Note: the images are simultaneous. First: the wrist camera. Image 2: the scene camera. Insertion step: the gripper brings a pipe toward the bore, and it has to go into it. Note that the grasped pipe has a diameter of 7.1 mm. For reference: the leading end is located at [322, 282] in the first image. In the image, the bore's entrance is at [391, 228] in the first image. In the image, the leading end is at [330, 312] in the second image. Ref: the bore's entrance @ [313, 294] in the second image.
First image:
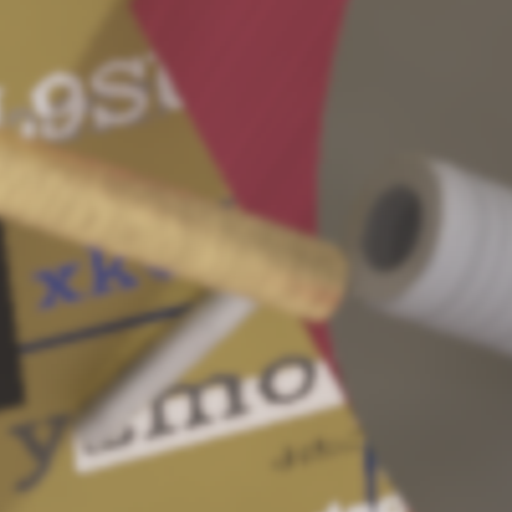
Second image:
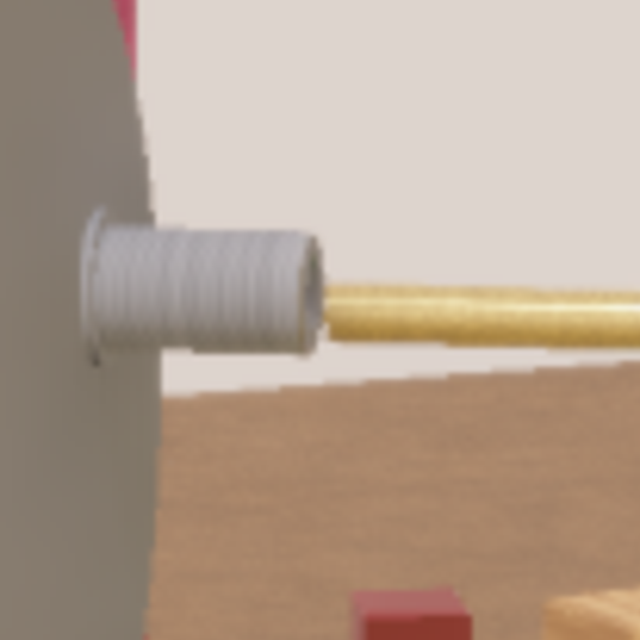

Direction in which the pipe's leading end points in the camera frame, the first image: [0.82, 0.34, 0.46]
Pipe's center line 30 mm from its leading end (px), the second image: [585, 319]
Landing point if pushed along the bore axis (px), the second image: [329, 312]
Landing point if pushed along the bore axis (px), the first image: [323, 283]
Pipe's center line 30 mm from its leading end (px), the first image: [48, 187]
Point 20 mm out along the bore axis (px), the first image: [211, 162]

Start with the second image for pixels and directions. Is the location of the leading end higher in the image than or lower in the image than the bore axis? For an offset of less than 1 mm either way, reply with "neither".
Lower

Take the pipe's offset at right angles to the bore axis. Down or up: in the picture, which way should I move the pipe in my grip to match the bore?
up

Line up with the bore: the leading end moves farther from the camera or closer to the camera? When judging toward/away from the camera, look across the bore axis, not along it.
Closer

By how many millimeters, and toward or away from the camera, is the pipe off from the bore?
9 mm away from the camera.

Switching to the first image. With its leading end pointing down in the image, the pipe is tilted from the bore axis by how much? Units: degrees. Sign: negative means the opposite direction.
0.0

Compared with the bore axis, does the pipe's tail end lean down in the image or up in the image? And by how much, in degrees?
0.0°
